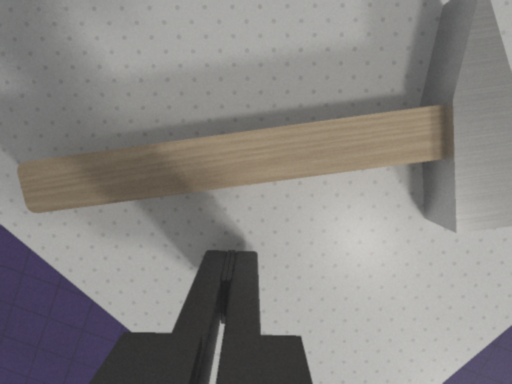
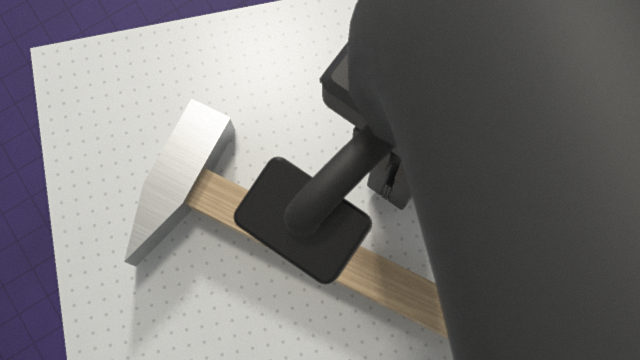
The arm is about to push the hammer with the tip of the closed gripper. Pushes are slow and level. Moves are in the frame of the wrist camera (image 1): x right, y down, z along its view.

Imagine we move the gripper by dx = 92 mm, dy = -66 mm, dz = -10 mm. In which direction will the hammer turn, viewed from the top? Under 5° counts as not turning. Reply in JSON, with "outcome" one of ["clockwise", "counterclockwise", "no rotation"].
{"outcome": "clockwise"}
